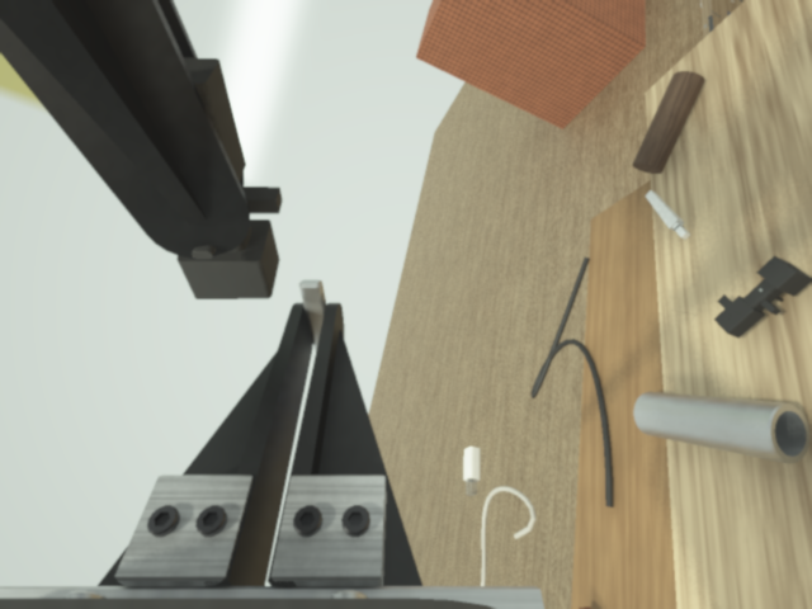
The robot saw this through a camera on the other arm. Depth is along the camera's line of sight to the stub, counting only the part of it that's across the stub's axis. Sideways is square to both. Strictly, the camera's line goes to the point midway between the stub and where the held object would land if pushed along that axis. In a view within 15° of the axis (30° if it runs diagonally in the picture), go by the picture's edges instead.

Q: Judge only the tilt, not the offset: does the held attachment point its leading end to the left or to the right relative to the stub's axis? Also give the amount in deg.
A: Left, 2°

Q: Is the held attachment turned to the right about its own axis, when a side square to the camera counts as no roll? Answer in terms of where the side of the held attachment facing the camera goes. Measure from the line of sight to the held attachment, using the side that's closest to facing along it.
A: No

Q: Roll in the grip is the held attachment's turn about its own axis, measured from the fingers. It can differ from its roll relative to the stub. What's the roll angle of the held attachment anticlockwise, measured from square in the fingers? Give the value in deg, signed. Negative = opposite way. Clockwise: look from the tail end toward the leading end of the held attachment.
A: -16

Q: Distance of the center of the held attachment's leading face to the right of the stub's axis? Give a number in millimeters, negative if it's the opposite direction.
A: -15.5

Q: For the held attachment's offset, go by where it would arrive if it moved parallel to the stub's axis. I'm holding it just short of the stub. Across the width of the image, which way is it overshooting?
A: To the left.

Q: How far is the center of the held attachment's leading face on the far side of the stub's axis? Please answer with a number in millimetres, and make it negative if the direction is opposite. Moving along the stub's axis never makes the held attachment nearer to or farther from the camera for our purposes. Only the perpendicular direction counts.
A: -0.8

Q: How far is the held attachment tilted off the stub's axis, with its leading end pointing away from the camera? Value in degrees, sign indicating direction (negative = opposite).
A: +2
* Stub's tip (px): [310, 281]
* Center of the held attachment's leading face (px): [239, 278]
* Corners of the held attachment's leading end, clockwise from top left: [209, 258], [280, 258], [271, 299], [194, 300]
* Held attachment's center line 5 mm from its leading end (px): [233, 262]
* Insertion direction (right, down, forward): [0.00, 0.67, 0.74]
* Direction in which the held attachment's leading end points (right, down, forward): [-0.04, 0.66, 0.75]

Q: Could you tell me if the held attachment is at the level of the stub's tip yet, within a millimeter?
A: No
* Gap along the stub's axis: 7.6 mm
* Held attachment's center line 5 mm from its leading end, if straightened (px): [233, 261]
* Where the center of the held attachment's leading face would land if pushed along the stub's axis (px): [248, 300]
